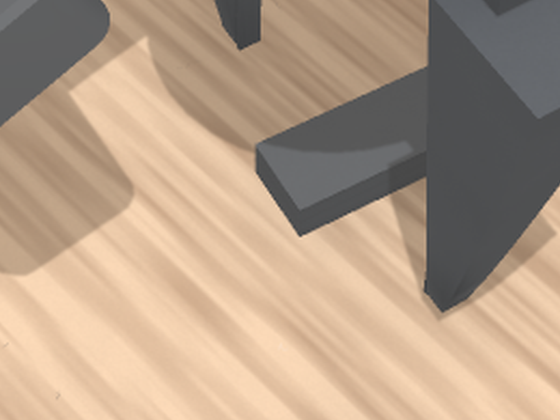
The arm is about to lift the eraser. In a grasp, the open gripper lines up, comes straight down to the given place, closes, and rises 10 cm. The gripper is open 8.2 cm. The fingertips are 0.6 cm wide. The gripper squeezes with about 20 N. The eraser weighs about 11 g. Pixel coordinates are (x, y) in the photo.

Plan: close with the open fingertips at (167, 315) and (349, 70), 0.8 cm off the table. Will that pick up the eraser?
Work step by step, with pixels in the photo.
Way in: clear.
The fingers overlap it by 0.4 cm from their tips.
They meet a corner or a slope.
That's too steep for friction to hold.
Answer: No
